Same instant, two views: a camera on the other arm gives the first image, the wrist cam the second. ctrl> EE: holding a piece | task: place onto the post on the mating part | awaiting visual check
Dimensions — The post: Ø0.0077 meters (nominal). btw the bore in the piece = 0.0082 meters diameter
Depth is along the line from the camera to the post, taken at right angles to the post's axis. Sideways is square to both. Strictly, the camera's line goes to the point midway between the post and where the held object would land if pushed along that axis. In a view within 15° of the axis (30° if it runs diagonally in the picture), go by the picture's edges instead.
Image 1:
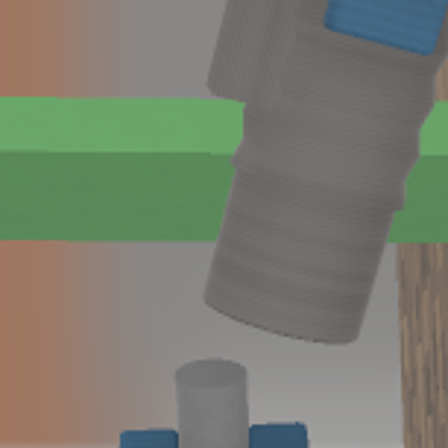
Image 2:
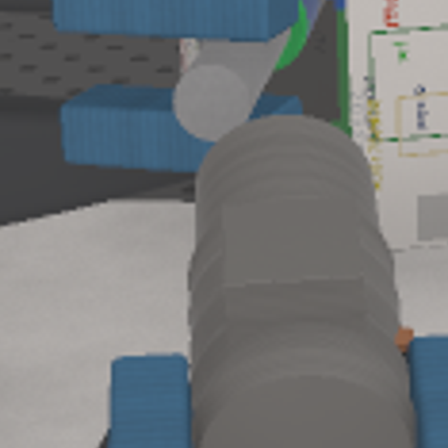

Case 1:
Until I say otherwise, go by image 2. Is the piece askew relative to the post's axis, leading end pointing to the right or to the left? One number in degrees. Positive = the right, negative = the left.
-16
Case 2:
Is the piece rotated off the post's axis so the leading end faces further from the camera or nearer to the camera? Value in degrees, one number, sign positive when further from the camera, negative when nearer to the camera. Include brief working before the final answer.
Leading end at (284, 189)
30 mm back along its center line: (299, 383)
If it were straight, that would be at (242, 295)
The difference has a component of 61.1 px further from the camera
At about 10.71 px/mm, that's 61.1 / 10.71 = 5.7 mm
Its tail end leans asin(5.7 / 30) = 11° that way, so its leading end points nearer to the camera
Answer: -11
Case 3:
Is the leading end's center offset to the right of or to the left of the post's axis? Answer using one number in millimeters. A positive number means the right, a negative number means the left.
10.2
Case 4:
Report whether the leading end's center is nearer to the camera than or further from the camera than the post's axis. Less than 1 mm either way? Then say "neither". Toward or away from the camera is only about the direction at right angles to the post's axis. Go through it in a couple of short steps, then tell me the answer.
Image 2: leading end at (284, 189), post at (211, 103)
Image 1: leading end at (279, 318), post at (210, 373)
Let g be the gap along the axis, d the offset away from image 2's camera, and s the offset to the right in image 2
s ≈ 10.2 mm
In image 2 it looks 3.6 mm out along the axis: 0.3 g + 0.95 d - 0.08 s = 3.6
In image 1 it looks 5.7 mm out along the axis: 0.91 g - 0.18 d + 0.36 s = 5.7
Solving: g = 3.0 mm, d = 3.7 mm
Answer: further
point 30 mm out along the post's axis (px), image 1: (198, 90)
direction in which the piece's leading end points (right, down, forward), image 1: [-0.24, 0.92, 0.32]
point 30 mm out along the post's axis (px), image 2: (158, 194)
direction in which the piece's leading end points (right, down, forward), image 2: [-0.05, -0.66, 0.75]
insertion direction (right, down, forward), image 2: [0.12, -0.41, 0.90]
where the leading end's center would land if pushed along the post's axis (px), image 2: (287, 181)
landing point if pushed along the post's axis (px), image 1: (280, 343)
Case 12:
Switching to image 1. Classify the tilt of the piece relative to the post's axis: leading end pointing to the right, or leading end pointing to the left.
left
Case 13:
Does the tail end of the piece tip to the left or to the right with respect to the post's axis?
right
